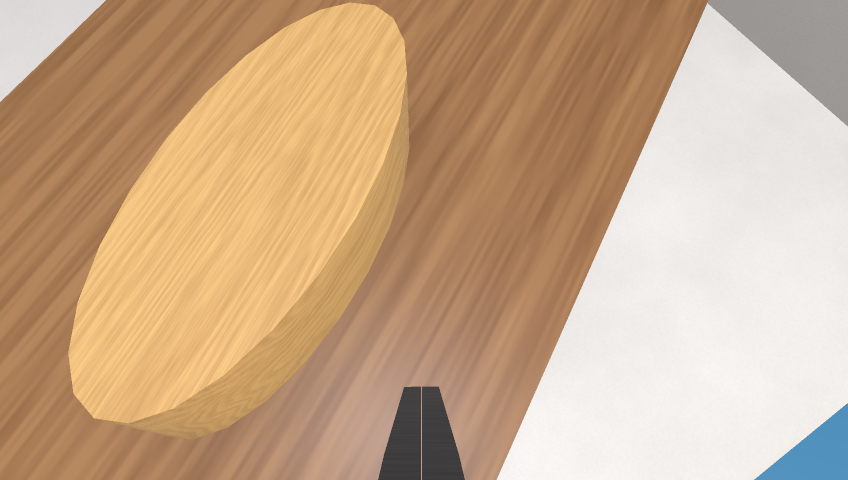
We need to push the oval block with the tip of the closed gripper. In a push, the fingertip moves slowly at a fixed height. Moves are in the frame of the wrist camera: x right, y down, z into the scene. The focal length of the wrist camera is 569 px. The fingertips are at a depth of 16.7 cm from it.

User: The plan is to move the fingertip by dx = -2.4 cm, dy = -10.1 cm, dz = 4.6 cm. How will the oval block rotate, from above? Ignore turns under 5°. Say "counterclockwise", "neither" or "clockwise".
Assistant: counterclockwise

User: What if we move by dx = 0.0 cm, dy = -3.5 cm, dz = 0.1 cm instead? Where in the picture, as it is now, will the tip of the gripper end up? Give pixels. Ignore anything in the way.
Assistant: (421, 281)
